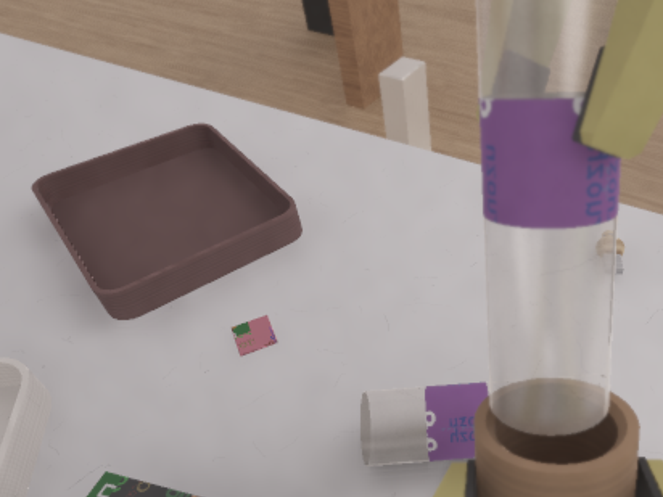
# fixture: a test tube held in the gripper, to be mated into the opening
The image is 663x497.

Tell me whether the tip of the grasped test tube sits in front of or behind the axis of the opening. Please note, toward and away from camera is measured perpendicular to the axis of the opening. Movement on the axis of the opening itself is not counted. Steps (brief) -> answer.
Tip at (548, 404), opening at (555, 419)
Gap along the axis ≈ 1.6 mm
Pushed straight in, it lands at (548, 409)
Its miss has a component of 9.1 px away from the viewer
Scale that way ≈ 2.33 px/mm
Offset = 9.1 / 2.33 = 3.9 mm
So: behind
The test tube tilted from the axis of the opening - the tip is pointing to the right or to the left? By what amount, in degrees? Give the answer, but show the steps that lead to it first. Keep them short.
Tip at (548, 404)
50 mm back along its center line: (549, 203)
If it were straight, that would be at (551, 203)
The difference has a component of 1.8 px to the left
At about 4.69 px/mm, that's 1.8 / 4.69 = 0.4 mm
Its back end leans asin(0.4 / 50) = 0° that way
So: 0°
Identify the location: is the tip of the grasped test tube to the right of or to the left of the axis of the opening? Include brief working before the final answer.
Tip at (548, 404), opening at (555, 419)
Gap along the axis ≈ 1.6 mm
Pushed straight in, it lands at (548, 409)
Its miss has a component of 7.2 px to the left
Scale that way ≈ 4.15 px/mm
Offset = 7.2 / 4.15 = 1.7 mm
So: left
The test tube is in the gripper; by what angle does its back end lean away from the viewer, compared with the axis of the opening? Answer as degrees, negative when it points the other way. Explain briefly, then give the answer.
Tip at (548, 404)
50 mm back along its center line: (549, 203)
If it were straight, that would be at (551, 203)
The difference has a component of 0.5 px away from the viewer
At about 1.06 px/mm, that's 0.5 / 1.06 = 0.5 mm
Its back end leans asin(0.5 / 50) = 1° that way, so its tip points toward the viewer
So: +1
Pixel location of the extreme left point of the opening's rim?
(494, 416)
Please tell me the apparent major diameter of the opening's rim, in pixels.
124 px
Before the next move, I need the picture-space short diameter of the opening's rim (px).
71 px
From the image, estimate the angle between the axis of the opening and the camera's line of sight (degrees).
56°
